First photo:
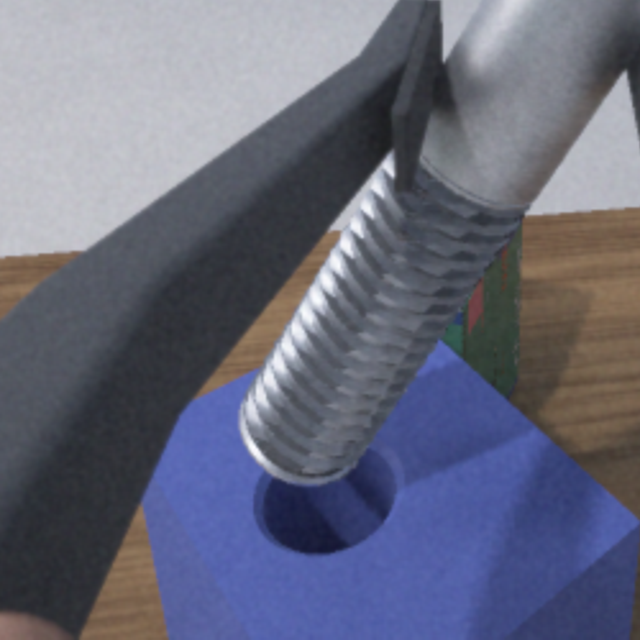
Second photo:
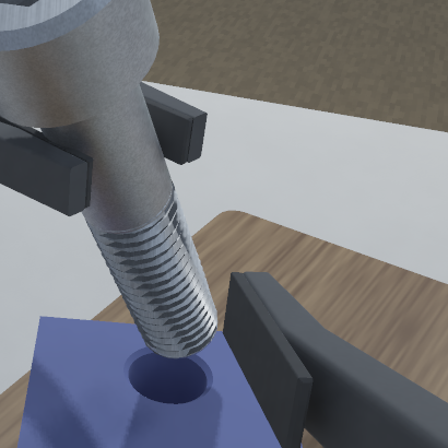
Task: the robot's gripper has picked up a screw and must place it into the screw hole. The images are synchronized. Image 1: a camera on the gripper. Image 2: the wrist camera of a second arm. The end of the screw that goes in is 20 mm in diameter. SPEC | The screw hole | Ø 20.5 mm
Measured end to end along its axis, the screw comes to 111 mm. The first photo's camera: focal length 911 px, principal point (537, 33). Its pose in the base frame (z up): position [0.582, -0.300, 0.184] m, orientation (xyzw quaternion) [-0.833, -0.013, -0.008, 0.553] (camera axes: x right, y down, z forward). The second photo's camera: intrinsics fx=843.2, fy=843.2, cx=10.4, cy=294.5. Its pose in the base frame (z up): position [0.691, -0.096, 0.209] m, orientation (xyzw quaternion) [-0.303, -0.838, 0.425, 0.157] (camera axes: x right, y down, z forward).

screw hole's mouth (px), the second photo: (168, 373)
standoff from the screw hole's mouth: 13.2 mm
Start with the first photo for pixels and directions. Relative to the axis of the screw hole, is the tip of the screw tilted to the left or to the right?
left
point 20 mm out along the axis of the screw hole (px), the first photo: (321, 390)
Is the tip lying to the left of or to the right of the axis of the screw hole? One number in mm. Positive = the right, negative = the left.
-3.6
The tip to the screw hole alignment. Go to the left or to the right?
right
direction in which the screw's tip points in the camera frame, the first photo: [-0.50, 0.80, 0.33]
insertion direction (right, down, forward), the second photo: [0.00, 0.81, 0.59]
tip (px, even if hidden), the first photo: (299, 429)
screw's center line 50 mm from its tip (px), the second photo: (131, 208)
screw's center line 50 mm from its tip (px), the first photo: (458, 182)
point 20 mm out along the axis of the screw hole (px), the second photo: (177, 312)
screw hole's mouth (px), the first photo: (329, 488)
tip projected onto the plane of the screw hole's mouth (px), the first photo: (305, 493)
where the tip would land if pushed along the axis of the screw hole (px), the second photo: (173, 365)
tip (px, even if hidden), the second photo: (180, 326)
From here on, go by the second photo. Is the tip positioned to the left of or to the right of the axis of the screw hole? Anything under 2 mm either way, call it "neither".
neither
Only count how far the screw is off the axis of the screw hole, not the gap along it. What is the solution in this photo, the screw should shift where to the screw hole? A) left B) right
A
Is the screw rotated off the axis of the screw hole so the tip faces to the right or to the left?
right
